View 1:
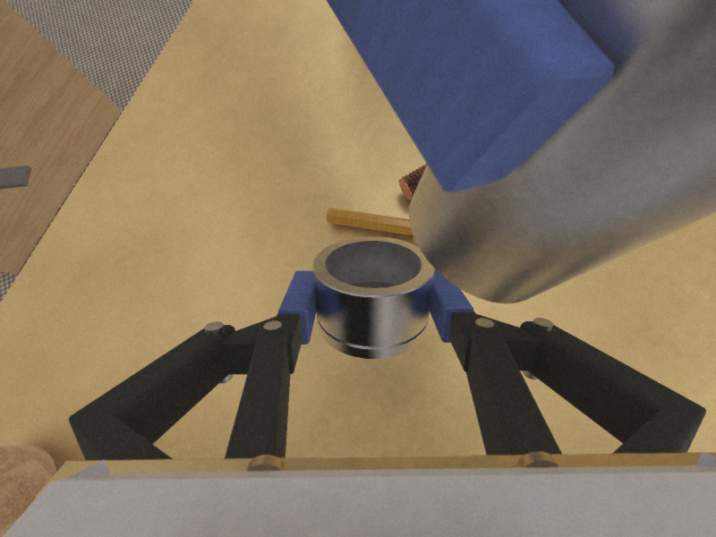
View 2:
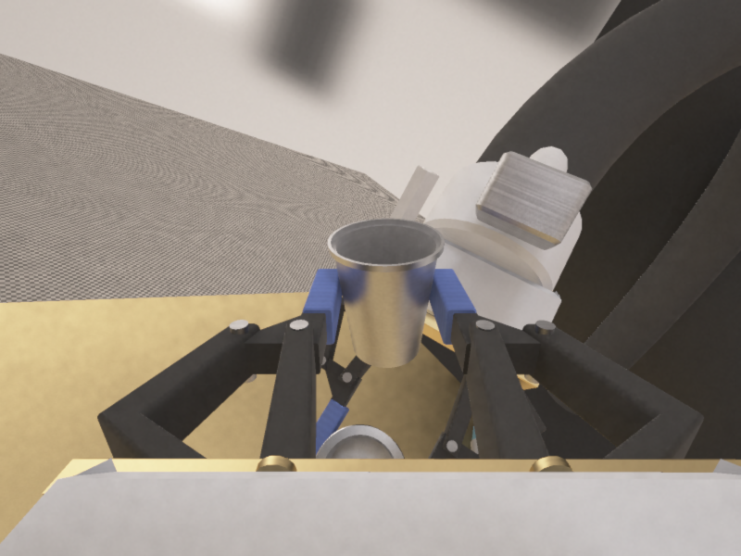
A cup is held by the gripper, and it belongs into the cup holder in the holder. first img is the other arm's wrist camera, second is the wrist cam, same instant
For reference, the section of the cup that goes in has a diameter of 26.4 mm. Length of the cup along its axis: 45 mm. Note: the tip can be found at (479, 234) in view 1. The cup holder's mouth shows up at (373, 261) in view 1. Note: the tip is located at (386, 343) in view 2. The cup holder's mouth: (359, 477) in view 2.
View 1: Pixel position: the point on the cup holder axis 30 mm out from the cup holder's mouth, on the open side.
(374, 170)
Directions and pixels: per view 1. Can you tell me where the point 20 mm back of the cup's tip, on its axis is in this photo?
(573, 138)
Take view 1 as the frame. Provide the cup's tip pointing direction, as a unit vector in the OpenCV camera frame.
[-0.29, 0.51, 0.81]
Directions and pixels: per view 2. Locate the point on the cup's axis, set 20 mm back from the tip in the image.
(386, 302)
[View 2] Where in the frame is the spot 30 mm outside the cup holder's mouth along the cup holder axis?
(356, 480)
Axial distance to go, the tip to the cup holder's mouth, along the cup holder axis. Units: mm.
31 mm
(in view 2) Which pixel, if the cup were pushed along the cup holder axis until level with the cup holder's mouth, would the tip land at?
(384, 363)
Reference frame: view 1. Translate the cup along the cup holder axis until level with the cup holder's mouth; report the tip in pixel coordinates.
(455, 362)
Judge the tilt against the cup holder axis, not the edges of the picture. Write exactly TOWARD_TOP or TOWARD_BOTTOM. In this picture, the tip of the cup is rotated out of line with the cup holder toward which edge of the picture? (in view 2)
TOWARD_BOTTOM
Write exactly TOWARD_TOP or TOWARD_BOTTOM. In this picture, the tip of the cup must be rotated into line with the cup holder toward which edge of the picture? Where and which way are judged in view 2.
TOWARD_TOP
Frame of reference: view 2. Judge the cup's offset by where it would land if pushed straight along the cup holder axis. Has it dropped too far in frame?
No
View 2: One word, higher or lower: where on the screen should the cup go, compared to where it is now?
lower
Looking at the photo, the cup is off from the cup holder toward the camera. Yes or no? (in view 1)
Yes
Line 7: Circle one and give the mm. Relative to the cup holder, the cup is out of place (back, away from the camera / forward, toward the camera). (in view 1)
Forward, toward the camera, 42 mm
